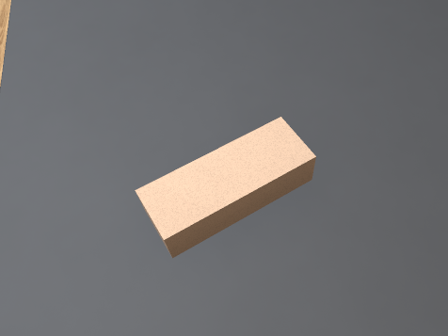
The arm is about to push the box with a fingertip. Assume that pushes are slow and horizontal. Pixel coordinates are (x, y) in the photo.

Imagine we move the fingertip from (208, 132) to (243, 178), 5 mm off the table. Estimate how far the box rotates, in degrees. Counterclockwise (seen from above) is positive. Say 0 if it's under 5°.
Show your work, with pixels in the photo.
In the photo, it goes mostly down.
The center of mass is at (228, 184). Projected to the push's height, it's at (229, 192).
The push's line passes right of the center of mass.
Pushing down, right of the center of mass, turns it clockwise.
Answer: -27
